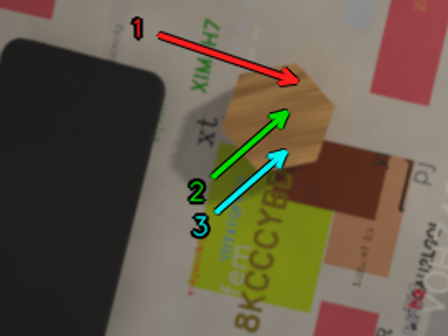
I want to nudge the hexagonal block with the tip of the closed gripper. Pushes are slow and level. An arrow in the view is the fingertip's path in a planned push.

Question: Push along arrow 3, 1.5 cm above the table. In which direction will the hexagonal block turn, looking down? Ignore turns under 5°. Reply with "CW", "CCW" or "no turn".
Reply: CCW
